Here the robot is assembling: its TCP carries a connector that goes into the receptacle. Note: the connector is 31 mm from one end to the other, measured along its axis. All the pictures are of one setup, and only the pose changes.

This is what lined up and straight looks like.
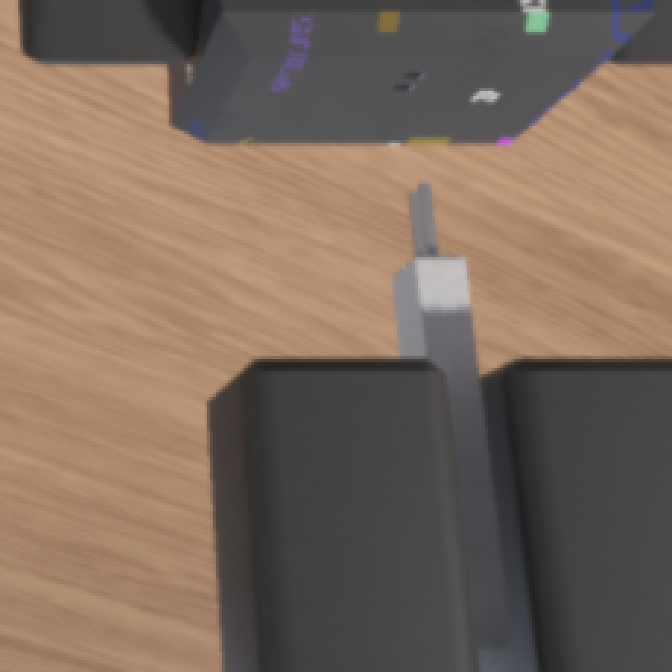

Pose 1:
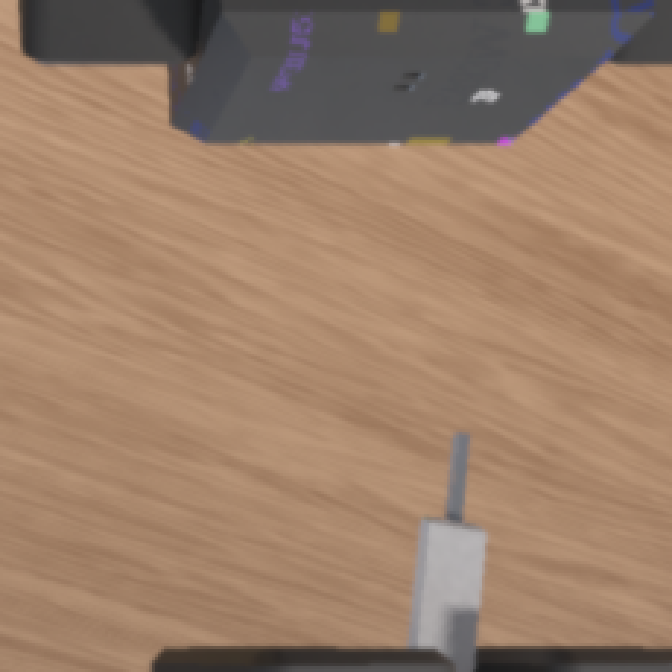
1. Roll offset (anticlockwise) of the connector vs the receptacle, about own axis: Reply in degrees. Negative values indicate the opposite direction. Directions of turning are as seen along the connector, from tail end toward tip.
11

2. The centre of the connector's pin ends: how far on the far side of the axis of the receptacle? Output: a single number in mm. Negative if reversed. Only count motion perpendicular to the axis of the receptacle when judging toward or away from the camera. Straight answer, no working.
-3.3

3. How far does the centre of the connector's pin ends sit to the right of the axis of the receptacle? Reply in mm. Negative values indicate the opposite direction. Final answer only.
1.0
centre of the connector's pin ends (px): (461, 433)
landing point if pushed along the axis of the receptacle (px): (419, 67)

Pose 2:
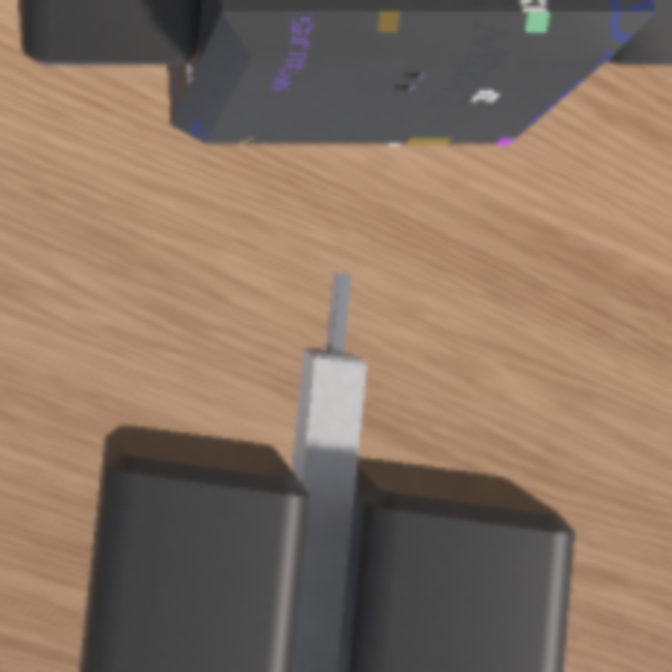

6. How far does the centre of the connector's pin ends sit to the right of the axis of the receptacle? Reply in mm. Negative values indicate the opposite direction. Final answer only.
-6.0
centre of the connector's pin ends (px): (342, 273)
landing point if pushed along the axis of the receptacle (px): (324, 83)

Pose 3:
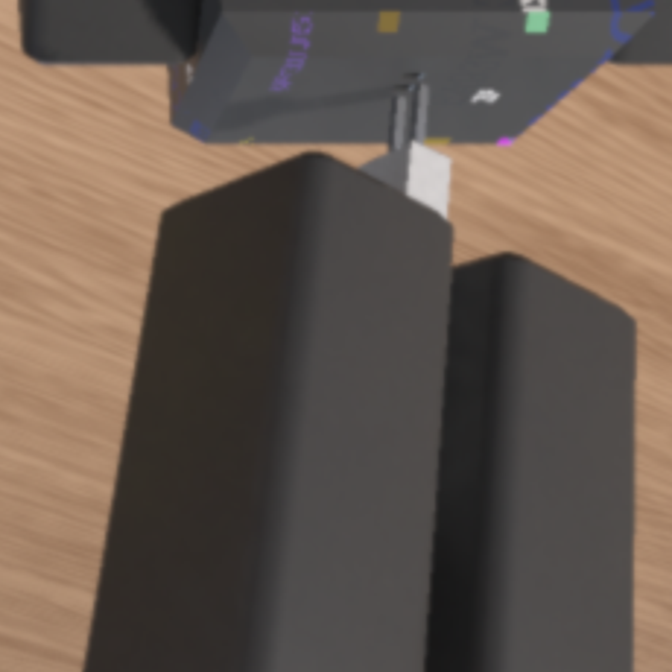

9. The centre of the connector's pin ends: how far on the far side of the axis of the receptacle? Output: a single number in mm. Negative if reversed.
1.5

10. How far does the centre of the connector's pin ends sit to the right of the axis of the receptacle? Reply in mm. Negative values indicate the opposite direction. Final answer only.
0.1
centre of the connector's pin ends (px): (410, 92)
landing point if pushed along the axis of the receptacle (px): (409, 88)

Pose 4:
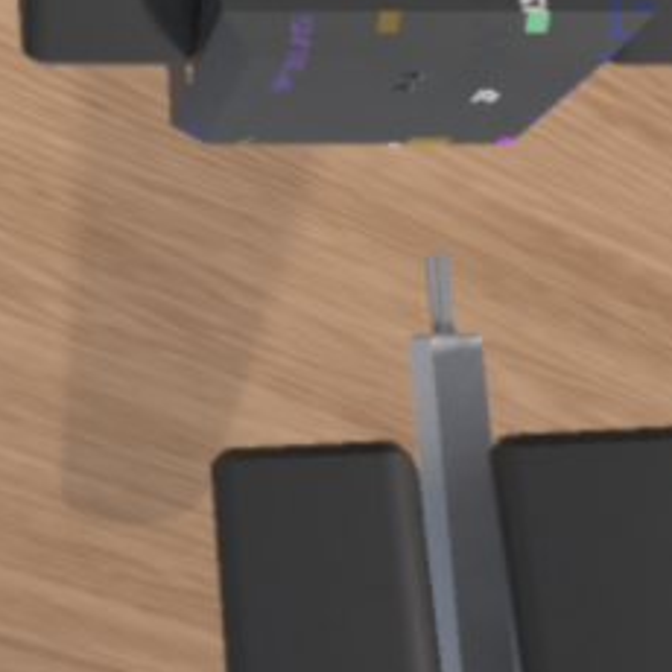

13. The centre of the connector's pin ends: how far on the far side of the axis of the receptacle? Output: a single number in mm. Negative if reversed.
1.0

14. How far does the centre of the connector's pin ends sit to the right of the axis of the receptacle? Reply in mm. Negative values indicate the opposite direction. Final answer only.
0.7
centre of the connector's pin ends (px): (436, 254)
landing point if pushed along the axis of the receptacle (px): (416, 86)

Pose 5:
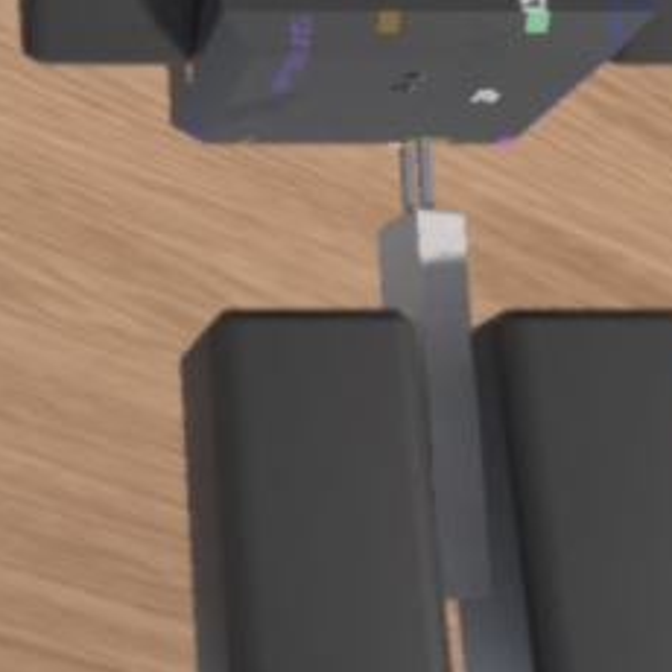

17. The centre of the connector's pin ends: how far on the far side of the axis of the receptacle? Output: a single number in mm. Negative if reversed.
-1.2
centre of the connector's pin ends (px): (414, 143)
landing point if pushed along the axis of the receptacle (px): (407, 77)

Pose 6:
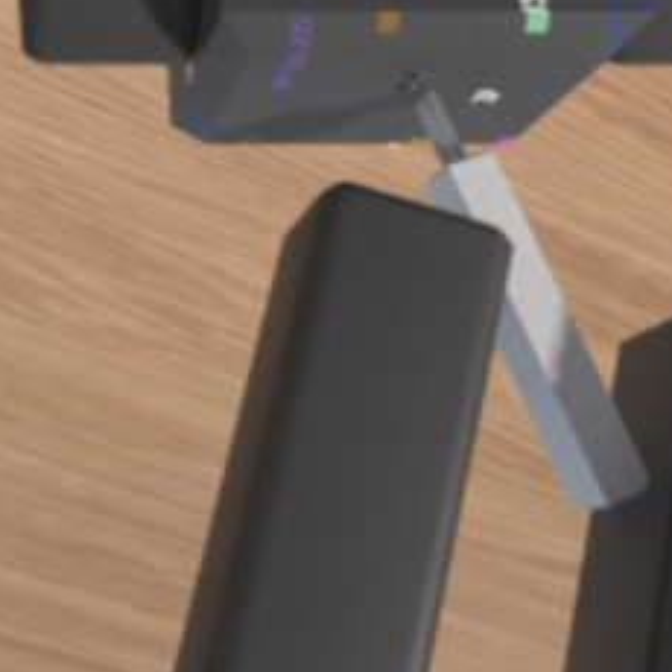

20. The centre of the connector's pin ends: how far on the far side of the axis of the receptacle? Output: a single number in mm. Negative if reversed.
3.3

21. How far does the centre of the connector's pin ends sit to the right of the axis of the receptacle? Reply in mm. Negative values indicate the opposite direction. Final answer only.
1.1
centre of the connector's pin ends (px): (424, 98)
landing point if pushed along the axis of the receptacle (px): (423, 94)

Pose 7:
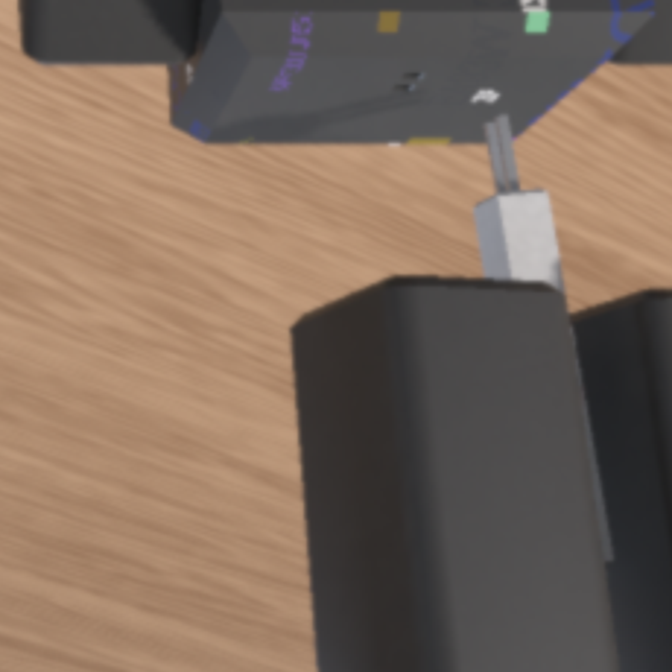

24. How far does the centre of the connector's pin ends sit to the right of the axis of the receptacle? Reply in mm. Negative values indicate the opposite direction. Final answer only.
5.9
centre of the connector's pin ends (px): (495, 120)
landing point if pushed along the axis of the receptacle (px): (490, 81)
